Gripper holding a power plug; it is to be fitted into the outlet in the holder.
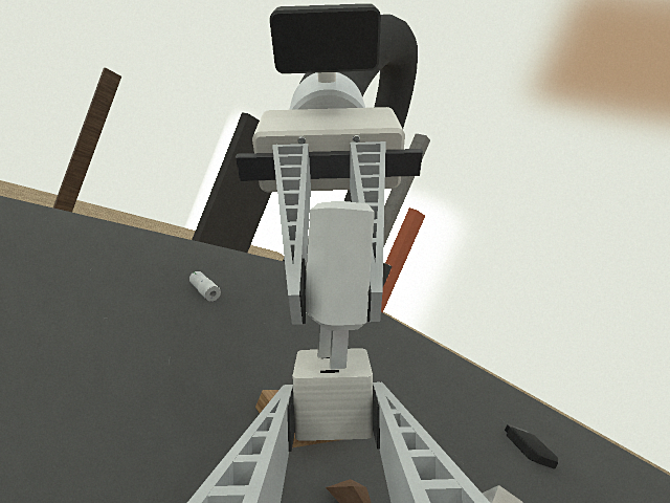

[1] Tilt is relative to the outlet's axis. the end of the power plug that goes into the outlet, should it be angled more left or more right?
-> right

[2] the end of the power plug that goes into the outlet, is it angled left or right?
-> left

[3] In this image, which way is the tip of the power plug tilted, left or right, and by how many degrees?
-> Left, 5 degrees

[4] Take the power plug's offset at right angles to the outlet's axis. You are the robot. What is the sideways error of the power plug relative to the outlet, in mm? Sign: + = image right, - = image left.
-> +1 mm

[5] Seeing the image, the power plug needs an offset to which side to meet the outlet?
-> The left

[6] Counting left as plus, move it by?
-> 1 mm

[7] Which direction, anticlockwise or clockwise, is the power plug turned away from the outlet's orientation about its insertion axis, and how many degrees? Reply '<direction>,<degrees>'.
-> anticlockwise,22

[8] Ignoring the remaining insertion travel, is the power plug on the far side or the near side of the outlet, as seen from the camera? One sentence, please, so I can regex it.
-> It is on the near side.

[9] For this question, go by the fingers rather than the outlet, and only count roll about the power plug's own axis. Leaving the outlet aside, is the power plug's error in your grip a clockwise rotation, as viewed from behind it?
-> No

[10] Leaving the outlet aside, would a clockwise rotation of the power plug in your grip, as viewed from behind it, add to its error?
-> No

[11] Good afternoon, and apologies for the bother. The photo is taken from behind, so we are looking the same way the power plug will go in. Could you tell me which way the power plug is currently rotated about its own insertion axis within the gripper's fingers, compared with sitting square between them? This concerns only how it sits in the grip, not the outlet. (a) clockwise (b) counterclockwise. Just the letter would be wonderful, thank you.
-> b

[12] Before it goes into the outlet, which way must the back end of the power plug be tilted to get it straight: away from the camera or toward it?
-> The back end must be tilted 5° toward the camera.

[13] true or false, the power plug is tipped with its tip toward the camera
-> true

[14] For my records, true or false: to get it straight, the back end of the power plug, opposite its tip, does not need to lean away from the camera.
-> True
